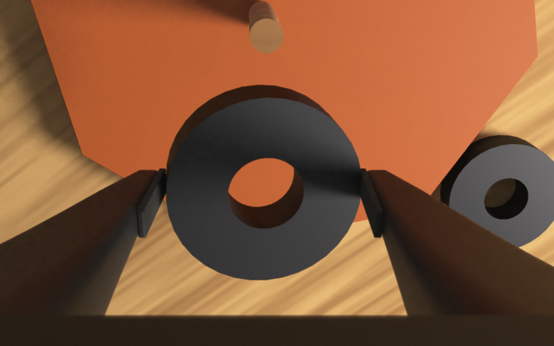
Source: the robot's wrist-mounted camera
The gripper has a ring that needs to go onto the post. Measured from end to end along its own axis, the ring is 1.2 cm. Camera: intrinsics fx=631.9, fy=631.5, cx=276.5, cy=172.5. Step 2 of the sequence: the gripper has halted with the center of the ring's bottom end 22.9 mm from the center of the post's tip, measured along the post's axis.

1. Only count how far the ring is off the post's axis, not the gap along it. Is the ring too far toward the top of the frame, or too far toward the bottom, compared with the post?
Too far toward the bottom
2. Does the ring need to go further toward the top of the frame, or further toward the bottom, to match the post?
Further toward the top
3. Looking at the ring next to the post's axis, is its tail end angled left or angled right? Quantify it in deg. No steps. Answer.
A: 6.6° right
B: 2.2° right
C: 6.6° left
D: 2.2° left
A
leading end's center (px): (258, 174)
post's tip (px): (266, 36)
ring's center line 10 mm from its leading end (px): (264, 190)
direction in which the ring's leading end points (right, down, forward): [-0.16, -0.36, 0.92]
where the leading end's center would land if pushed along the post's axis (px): (257, 146)
